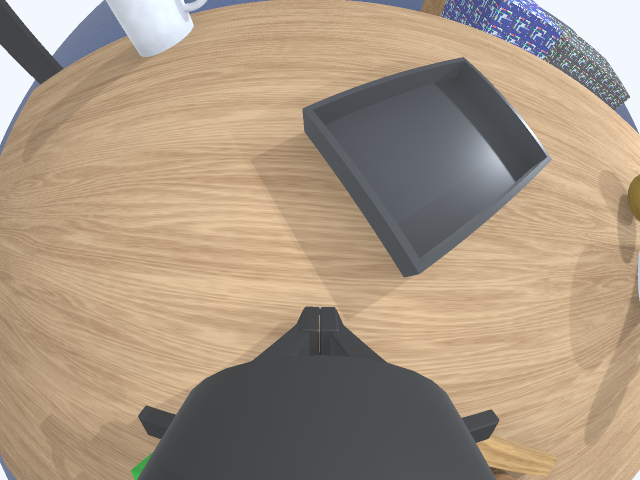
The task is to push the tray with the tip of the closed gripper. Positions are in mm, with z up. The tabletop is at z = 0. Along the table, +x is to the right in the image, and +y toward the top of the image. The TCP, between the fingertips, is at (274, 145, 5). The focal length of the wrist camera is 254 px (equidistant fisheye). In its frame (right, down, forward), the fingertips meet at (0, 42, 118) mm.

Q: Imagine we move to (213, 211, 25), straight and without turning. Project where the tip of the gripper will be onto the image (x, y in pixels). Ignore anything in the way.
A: (194, 185)

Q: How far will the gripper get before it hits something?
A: All the way
